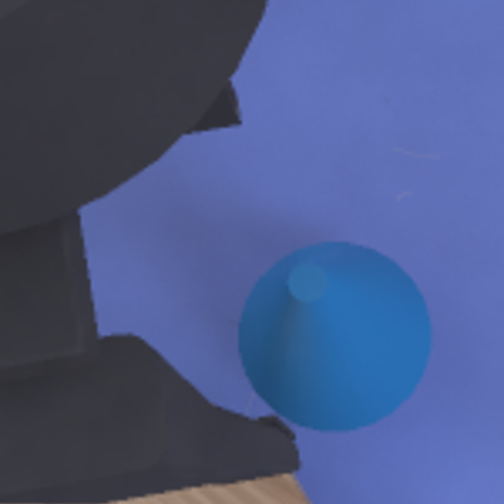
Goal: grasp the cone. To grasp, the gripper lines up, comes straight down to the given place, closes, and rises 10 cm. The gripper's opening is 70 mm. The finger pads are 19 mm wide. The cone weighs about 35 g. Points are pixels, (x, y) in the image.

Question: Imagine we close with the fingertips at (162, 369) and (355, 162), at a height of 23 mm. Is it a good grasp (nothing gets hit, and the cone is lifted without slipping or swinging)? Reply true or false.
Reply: false
